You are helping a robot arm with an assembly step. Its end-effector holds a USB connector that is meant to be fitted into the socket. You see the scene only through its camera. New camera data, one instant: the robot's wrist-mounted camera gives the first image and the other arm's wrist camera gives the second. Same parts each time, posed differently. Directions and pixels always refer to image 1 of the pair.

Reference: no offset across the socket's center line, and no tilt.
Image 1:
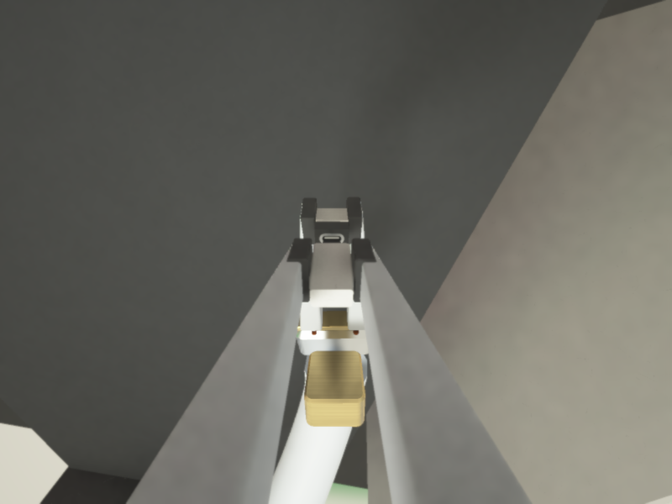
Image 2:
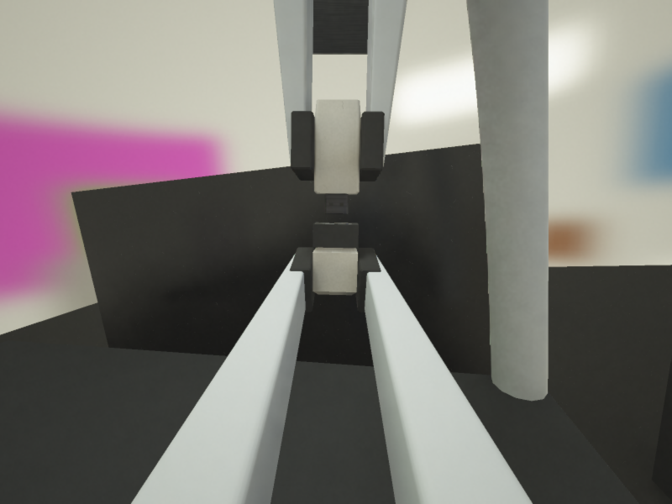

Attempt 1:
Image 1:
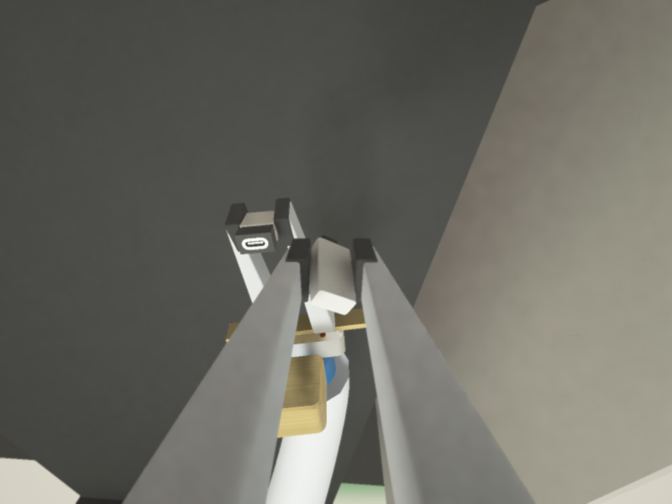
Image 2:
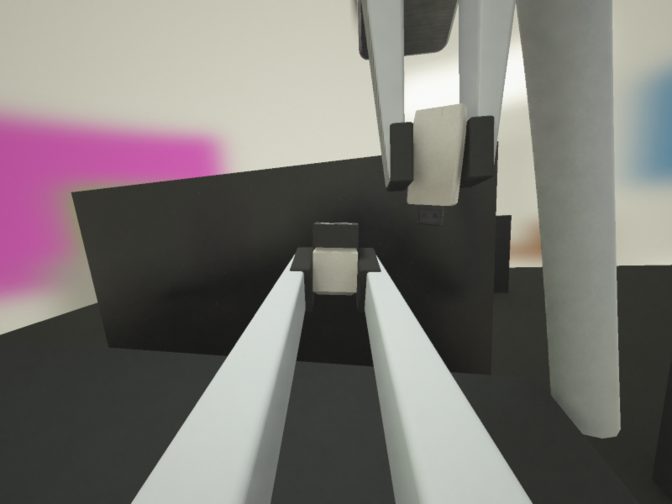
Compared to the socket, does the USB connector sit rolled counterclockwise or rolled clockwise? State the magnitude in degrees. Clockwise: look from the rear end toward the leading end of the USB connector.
33° clockwise
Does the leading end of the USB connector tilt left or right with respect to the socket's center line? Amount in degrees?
1° left
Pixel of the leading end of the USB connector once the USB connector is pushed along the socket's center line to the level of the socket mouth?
(329, 239)
